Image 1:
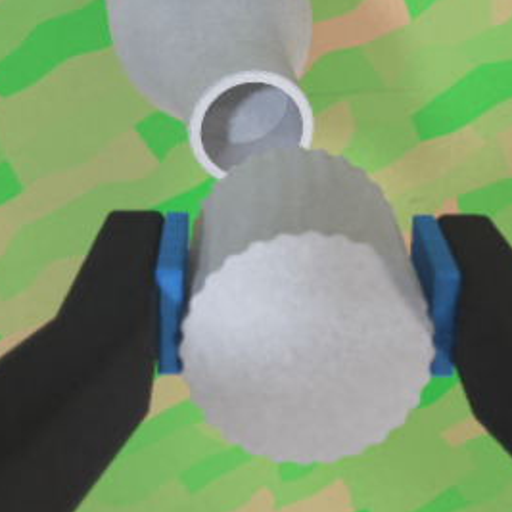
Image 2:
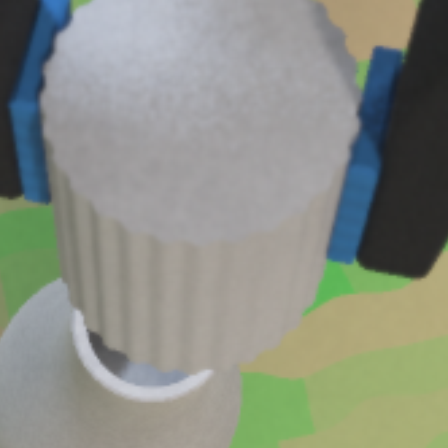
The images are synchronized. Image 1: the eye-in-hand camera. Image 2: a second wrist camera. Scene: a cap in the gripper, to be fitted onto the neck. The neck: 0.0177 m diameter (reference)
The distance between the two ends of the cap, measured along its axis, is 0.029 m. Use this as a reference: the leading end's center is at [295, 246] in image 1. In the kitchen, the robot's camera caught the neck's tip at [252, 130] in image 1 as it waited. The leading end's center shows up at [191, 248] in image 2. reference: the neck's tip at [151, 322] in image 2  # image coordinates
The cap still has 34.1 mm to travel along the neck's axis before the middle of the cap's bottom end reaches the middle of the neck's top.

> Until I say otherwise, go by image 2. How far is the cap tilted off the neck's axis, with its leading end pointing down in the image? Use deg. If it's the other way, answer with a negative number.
9
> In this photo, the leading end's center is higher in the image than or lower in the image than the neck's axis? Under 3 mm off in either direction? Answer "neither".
neither
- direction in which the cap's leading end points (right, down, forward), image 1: [-0.05, -0.33, 0.94]
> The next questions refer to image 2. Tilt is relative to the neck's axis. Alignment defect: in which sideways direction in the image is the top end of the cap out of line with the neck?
Left
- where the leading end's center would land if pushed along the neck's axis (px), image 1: [252, 131]
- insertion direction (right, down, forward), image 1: [-0.18, -0.45, 0.87]
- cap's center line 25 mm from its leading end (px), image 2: [198, 120]
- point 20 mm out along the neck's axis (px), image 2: [173, 282]
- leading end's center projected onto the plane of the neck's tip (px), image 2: [151, 323]
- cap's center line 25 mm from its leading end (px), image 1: [305, 335]
